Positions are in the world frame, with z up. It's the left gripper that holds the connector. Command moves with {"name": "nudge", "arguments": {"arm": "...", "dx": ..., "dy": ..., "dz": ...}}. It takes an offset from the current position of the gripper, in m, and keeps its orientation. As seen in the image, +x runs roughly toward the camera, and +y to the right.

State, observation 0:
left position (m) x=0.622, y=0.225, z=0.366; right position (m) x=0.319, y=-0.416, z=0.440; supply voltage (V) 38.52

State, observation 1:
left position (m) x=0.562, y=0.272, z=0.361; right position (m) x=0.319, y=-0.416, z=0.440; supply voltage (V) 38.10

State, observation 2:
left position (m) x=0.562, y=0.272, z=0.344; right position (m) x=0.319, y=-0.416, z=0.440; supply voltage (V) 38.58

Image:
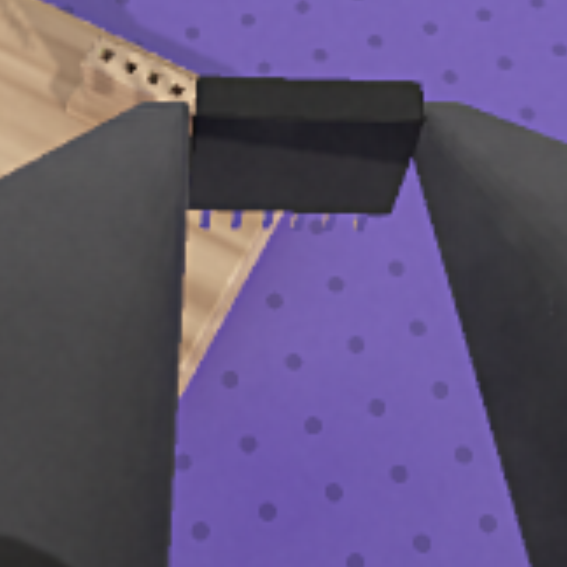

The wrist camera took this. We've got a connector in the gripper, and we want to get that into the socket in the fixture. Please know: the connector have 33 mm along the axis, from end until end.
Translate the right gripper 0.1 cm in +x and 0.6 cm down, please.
{"name": "nudge", "arguments": {"arm": "right", "dx": 0.001, "dy": 0.000, "dz": -0.006}}
